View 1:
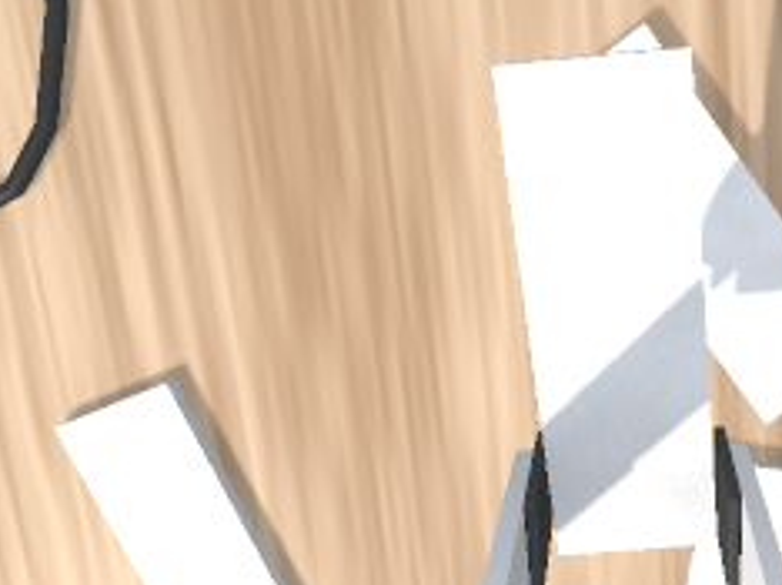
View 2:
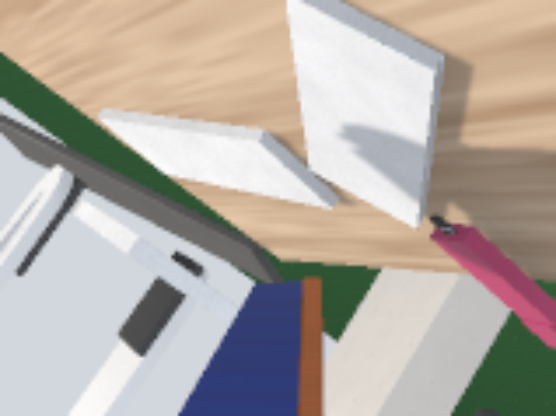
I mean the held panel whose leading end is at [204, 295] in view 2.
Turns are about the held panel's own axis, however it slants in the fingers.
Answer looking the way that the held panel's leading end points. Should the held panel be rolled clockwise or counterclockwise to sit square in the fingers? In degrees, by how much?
0.0°
